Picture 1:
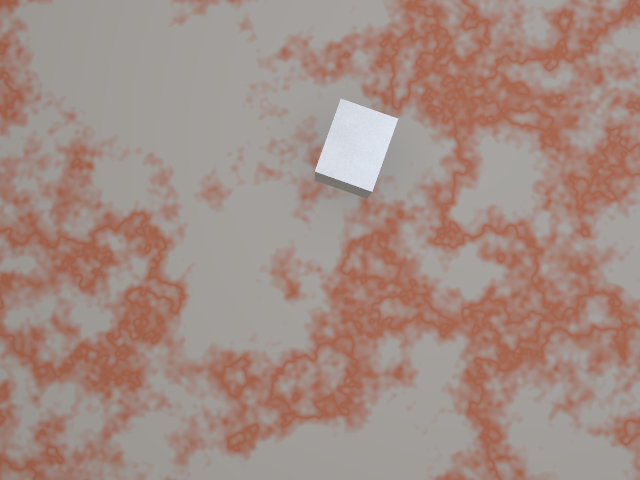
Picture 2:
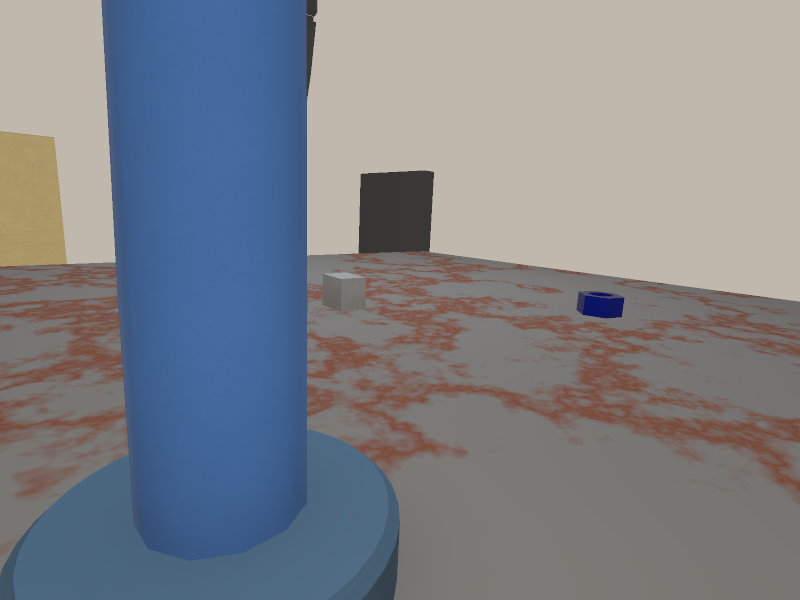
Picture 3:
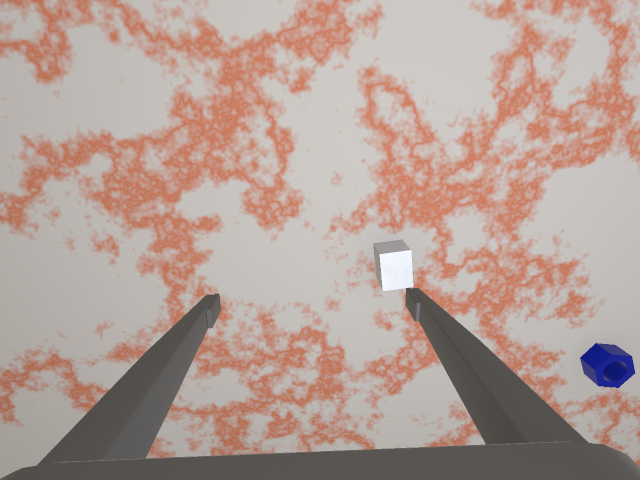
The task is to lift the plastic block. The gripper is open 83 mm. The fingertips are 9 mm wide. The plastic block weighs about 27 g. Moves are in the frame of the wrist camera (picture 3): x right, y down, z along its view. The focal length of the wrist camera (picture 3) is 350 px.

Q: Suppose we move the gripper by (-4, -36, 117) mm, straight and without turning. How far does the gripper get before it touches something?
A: All the way

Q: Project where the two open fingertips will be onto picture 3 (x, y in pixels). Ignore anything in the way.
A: (258, 229) and (364, 227)

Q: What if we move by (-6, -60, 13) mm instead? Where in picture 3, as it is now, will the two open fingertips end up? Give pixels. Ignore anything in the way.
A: (216, 172) and (386, 168)

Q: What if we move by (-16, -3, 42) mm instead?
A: (213, 282) and (359, 278)

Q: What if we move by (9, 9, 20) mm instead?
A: (250, 312) and (414, 307)

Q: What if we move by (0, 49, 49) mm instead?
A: (244, 369) and (385, 364)
